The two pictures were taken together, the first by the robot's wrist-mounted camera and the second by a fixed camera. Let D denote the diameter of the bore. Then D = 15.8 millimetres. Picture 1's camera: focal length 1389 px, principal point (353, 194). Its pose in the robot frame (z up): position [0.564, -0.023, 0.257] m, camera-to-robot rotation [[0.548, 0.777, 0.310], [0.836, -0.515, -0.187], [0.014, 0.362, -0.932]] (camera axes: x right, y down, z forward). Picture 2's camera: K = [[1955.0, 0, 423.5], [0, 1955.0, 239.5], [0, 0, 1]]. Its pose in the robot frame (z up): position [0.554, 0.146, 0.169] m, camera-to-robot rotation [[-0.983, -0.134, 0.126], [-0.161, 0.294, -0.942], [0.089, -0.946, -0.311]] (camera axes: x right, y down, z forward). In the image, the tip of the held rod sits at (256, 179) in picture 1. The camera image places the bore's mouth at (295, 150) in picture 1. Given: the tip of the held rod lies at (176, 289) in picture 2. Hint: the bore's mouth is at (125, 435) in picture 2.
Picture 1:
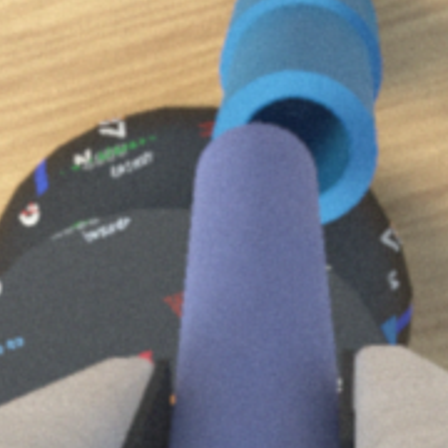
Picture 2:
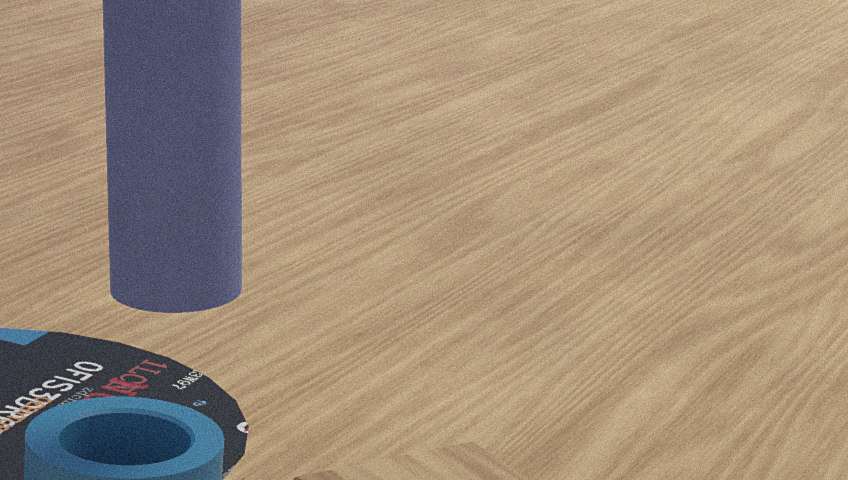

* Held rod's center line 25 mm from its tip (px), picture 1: (256, 264)
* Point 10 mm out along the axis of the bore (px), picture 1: (293, 175)
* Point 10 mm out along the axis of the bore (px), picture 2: (128, 358)
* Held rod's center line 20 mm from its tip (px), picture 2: (173, 127)
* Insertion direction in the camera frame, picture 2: [-0.09, 0.95, 0.31]
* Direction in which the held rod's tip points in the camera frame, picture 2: [-0.03, 0.95, 0.32]
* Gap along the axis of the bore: 18.8 mm
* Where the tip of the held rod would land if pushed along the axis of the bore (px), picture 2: (168, 433)
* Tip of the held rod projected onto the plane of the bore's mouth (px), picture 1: (263, 133)

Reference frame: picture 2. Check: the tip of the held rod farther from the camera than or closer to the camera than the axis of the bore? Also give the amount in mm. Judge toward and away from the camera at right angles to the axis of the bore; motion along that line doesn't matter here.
0.9 mm farther

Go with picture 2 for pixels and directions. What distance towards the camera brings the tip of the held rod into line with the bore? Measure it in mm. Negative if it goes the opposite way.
0.9

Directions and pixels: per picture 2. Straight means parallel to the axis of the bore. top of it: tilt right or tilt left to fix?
right

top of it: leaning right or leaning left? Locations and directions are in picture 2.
left

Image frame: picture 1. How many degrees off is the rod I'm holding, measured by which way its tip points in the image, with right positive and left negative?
-3°

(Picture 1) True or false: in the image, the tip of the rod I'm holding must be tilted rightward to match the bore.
True
